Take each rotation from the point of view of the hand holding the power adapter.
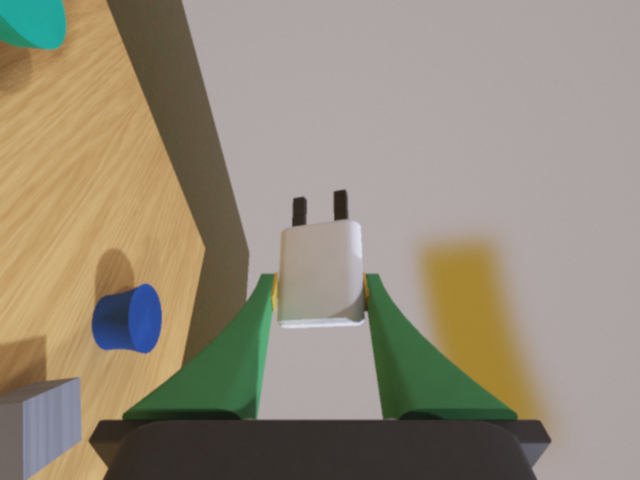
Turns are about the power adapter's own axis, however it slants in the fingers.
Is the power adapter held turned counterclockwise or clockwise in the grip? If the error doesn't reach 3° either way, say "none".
Counterclockwise
